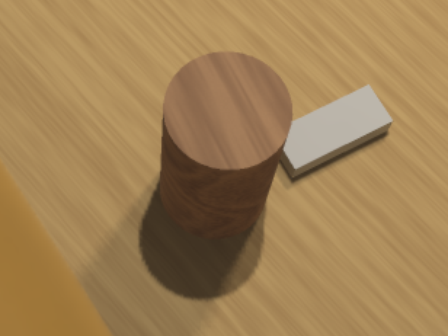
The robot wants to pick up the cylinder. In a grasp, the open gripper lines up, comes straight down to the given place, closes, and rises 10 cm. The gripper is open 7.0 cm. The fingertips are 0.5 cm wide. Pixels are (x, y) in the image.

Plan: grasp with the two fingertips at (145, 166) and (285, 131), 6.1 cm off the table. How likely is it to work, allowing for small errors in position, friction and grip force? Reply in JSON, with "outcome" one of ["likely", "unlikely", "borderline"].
{"outcome": "likely"}
